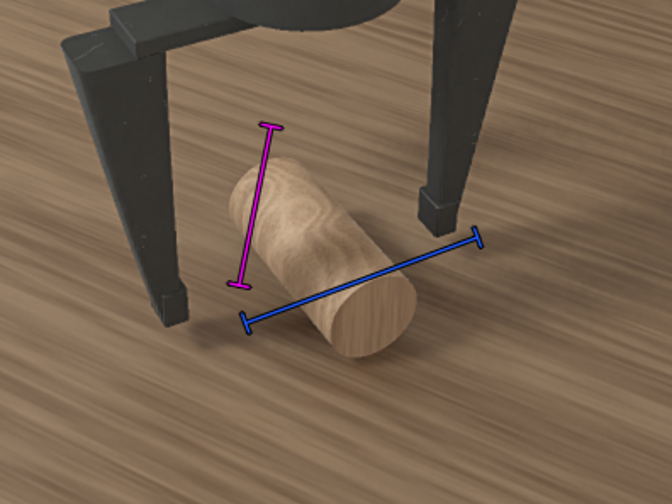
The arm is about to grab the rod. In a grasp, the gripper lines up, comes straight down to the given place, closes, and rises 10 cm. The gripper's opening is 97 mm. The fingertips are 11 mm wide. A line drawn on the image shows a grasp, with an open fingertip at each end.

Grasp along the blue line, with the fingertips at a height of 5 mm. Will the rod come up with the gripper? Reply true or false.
true
